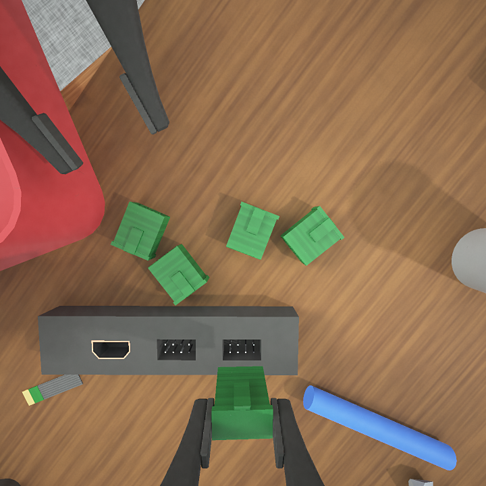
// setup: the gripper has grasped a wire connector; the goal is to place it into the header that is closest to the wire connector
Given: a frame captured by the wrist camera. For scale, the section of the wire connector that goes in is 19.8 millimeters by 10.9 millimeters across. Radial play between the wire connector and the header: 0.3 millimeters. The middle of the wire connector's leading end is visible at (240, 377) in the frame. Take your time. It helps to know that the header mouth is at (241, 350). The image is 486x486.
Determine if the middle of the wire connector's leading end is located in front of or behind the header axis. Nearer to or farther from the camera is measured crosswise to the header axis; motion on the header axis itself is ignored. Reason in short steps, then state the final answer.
Leading end at (240, 377), header at (241, 350)
Gap along the axis ≈ 21.0 mm
Pushed straight in, it lands at (240, 353)
Its miss has a component of 3.0 px away from the viewer
Scale that way ≈ 1.83 px/mm
Offset = 3.0 / 1.83 = 1.6 mm
Final answer: behind

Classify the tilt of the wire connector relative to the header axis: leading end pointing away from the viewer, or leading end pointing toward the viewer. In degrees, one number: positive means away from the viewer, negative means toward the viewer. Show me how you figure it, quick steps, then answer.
If it were straight, the wire connector would be seen about 33° from end-on
It's seen about 36° from end-on
Its tail end leans 36 - 33 = 3° away from the viewer, so its leading end points toward the viewer
Final answer: -3

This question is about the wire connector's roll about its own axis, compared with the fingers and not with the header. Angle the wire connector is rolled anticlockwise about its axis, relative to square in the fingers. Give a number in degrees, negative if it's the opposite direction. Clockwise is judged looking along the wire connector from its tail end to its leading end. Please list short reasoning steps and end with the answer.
Across its leading end, its midline runs from (218, 378) to (262, 377)
Square in the fingers, that would run from (218, 378) to (262, 377)
So it's rolled about 0°
Final answer: 0

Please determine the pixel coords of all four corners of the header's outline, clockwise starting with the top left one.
(222, 339), (261, 339), (261, 360), (222, 360)

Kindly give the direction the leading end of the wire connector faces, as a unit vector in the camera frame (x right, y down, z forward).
[-0.04, -0.13, 0.99]

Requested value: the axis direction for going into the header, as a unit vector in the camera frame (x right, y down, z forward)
[0.00, -0.08, 1.00]

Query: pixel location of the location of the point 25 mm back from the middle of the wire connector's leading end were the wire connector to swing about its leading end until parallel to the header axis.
(239, 421)
